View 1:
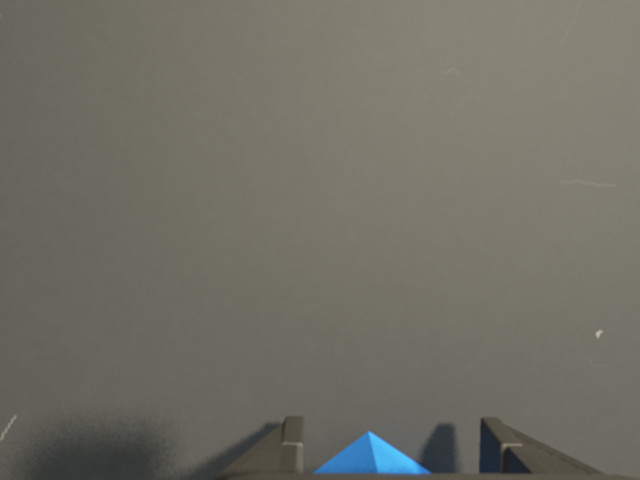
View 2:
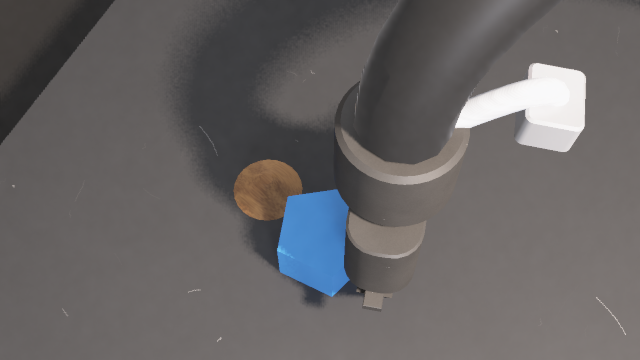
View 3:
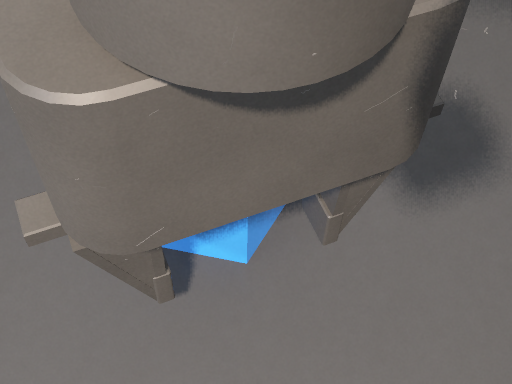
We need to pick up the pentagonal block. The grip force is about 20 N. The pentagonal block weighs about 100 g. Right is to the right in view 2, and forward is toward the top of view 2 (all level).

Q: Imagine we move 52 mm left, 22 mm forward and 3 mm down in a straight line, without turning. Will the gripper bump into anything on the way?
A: Yes.
